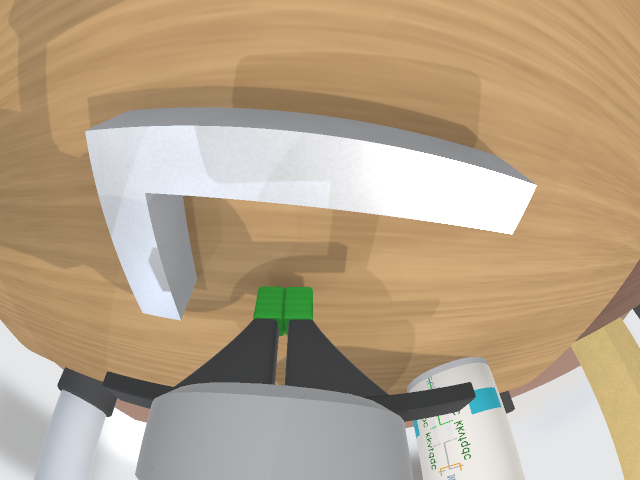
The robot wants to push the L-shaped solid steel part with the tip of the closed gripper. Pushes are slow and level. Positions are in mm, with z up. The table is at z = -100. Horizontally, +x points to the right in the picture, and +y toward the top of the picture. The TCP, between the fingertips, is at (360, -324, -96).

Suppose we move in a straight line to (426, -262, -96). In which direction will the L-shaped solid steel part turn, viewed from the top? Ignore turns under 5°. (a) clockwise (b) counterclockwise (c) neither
b
